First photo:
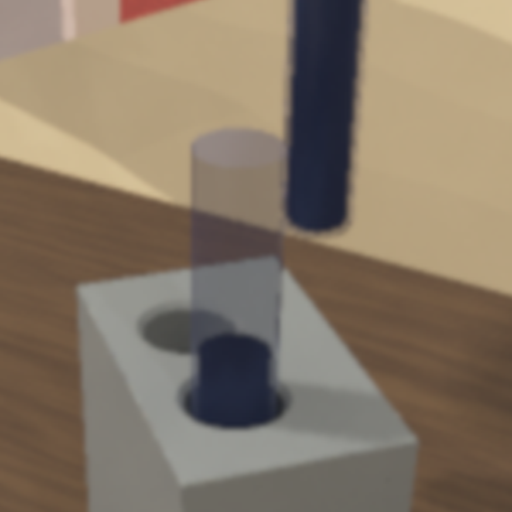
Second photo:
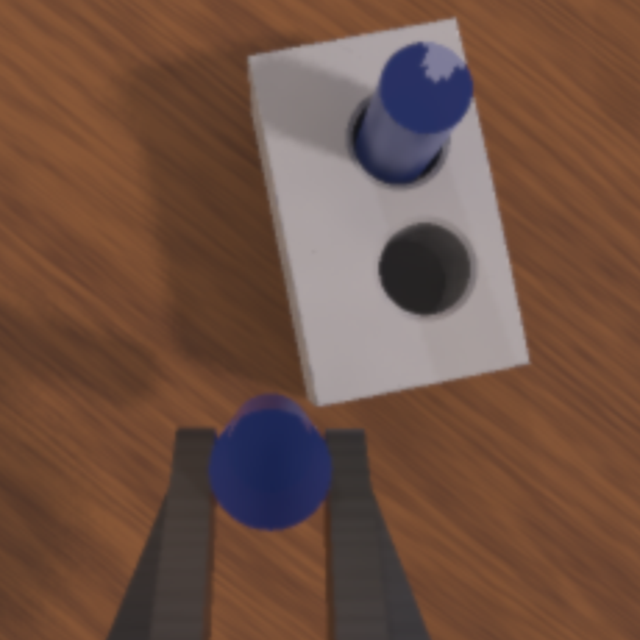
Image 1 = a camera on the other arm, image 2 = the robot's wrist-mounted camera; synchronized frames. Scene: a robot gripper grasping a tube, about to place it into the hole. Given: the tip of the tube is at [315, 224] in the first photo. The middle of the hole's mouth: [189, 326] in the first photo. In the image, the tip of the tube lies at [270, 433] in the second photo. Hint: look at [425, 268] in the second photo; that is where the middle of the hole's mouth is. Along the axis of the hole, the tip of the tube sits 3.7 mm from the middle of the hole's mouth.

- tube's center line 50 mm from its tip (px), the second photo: [270, 453]
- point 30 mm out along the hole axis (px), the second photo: [448, 253]
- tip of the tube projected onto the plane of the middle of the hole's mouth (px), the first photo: [314, 241]
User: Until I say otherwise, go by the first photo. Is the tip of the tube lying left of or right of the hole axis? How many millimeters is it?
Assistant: right, 21.9 mm
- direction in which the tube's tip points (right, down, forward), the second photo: [0.03, 0.09, 1.00]
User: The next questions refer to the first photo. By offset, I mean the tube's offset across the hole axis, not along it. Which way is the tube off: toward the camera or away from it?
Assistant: Away from the camera, 32.4 mm.
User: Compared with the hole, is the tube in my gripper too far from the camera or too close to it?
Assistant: It's too far from the camera.
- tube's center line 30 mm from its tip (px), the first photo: [324, 66]
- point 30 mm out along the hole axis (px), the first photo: [189, 161]
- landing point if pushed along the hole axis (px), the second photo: [270, 432]
